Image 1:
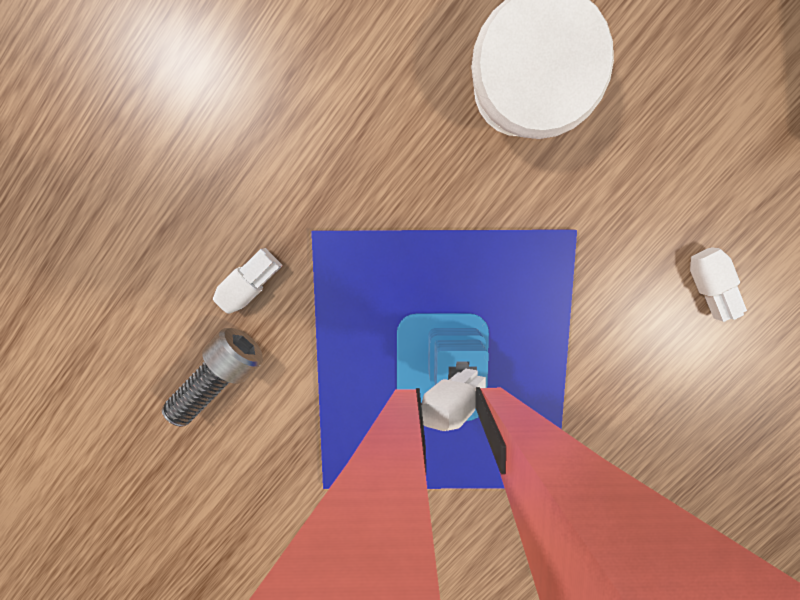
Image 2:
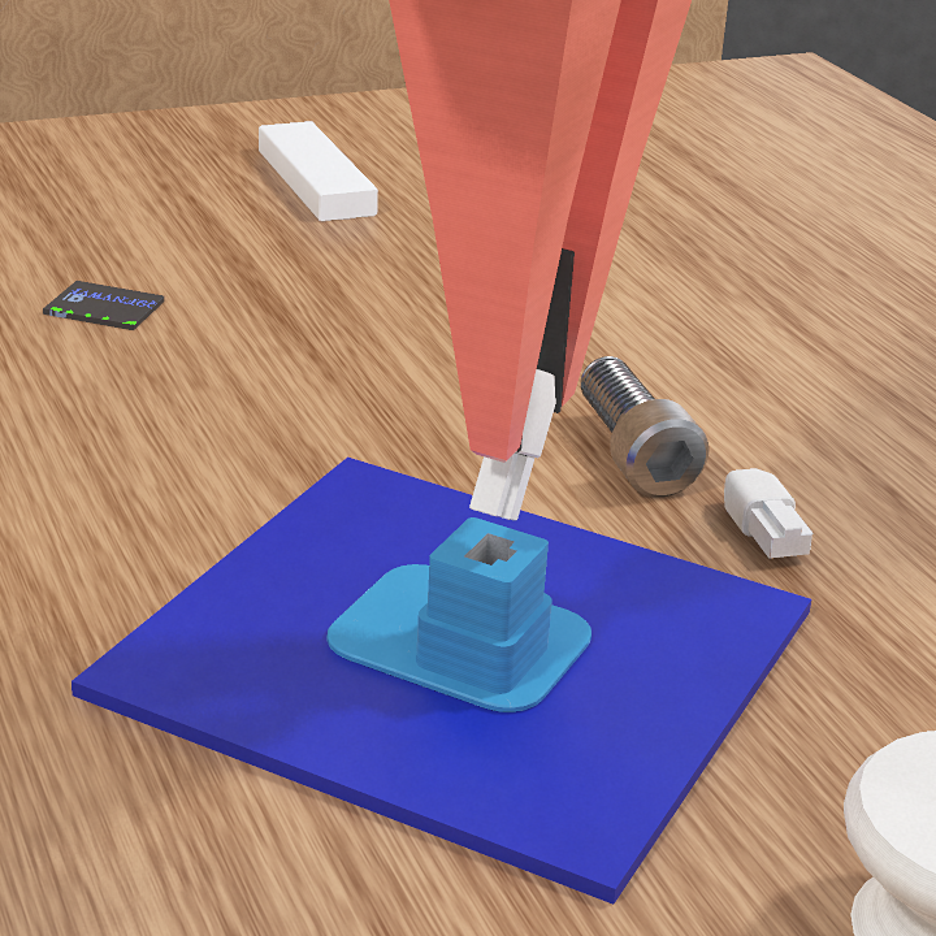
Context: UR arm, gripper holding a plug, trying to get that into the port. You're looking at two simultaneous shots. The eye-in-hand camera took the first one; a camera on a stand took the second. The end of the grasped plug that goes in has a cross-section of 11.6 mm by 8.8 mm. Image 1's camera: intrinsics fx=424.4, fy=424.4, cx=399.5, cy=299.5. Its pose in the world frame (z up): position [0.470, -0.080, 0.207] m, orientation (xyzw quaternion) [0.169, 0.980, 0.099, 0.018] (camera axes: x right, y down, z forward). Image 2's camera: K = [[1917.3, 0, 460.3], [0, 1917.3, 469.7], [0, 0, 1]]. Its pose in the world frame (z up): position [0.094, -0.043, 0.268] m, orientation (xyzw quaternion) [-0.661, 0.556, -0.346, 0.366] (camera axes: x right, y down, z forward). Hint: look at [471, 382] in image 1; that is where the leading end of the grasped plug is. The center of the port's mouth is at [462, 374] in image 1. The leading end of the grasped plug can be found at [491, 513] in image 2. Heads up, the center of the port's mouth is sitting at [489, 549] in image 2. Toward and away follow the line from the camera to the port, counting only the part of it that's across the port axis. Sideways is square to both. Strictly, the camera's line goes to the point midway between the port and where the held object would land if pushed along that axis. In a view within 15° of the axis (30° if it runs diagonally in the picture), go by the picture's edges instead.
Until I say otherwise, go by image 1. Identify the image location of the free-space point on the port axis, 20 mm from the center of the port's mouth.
[469, 393]
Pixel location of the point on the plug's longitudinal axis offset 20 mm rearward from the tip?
[451, 401]
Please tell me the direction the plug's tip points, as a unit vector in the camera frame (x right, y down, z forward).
[0.51, -0.18, 0.84]
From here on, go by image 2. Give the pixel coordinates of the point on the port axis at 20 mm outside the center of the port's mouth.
[494, 473]
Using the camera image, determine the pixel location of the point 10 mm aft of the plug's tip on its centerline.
[503, 471]
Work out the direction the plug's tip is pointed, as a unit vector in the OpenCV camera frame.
[-0.27, 0.96, 0.03]
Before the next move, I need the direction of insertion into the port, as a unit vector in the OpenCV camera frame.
[-0.05, 0.87, 0.49]
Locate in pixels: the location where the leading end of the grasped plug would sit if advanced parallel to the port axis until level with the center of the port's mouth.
[488, 554]
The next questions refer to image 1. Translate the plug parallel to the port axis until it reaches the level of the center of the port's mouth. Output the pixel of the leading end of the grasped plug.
[467, 372]
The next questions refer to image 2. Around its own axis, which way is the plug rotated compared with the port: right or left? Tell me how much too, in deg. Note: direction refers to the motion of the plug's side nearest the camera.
1° right
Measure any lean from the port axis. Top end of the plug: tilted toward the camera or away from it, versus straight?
Away
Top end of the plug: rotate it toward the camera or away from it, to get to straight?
Toward
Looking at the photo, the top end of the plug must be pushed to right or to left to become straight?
left
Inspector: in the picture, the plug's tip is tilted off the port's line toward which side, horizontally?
Left
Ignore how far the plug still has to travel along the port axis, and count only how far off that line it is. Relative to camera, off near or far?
Near
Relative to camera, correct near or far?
Far
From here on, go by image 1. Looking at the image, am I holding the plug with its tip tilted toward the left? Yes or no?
No
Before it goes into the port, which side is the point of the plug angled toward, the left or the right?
It's angled toward the right.
